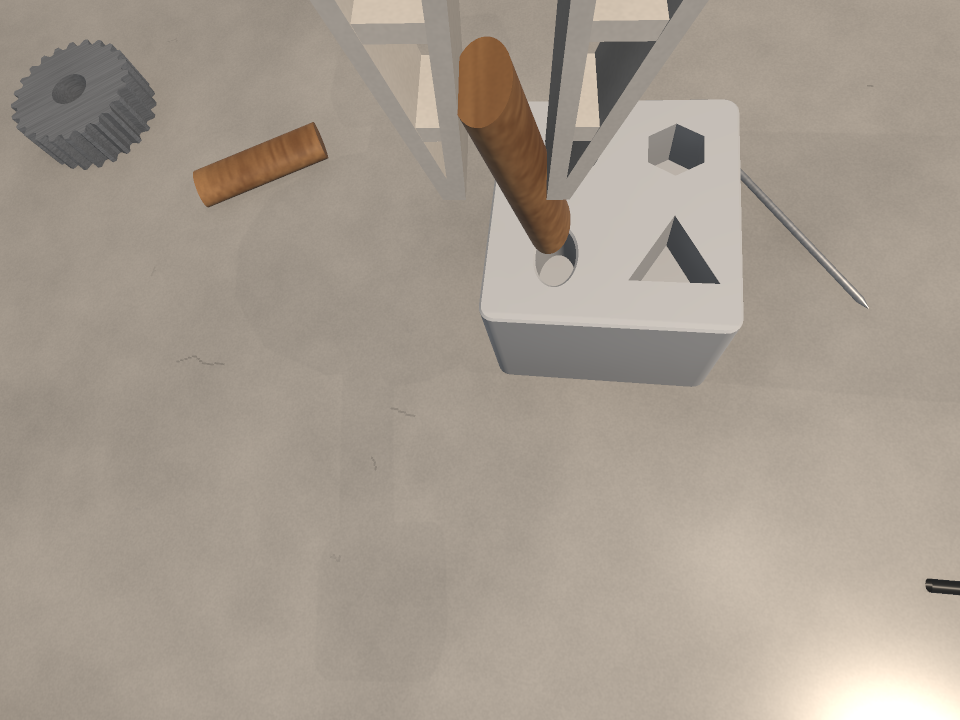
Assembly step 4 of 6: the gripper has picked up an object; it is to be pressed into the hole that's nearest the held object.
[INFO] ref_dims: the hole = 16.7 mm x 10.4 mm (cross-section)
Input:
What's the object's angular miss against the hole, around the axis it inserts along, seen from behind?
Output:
5.7 degrees counterclockwise
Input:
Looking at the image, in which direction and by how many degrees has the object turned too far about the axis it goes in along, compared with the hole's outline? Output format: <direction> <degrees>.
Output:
counterclockwise 5.7
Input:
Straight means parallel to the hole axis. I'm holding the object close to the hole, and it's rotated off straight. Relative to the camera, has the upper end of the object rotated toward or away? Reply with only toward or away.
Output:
toward
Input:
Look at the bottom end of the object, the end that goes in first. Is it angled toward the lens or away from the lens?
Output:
away
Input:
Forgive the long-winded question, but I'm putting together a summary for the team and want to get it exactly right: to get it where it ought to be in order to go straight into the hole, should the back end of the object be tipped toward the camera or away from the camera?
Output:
Away
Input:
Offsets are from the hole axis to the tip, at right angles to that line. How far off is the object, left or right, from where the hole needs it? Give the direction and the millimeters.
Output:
1.1 mm left
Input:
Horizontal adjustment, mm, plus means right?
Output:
1.1 mm
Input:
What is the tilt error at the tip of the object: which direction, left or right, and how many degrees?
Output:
Right, 10.3°
